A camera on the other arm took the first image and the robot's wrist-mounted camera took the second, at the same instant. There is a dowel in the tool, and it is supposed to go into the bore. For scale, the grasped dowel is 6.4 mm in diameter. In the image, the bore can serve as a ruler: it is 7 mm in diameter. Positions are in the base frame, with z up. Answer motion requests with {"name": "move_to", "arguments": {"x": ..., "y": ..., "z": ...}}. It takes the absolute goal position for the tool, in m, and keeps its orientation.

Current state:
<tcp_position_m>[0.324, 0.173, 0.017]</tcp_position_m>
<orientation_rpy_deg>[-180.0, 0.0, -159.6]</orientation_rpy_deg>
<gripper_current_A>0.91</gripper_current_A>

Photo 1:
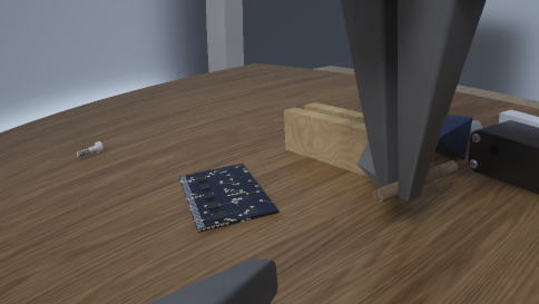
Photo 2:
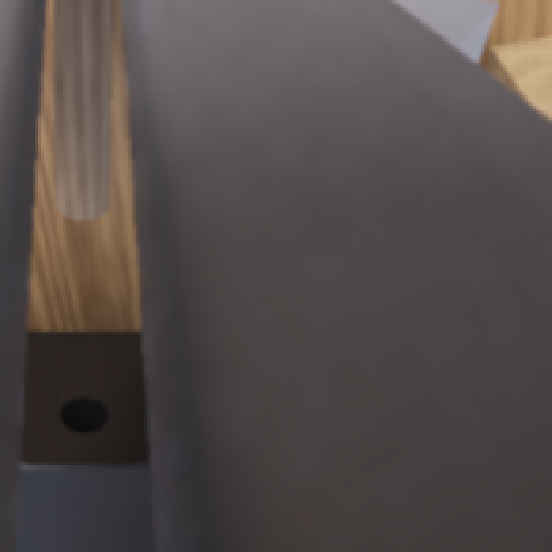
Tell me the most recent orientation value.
[-180.0, 0.0, -159.6]
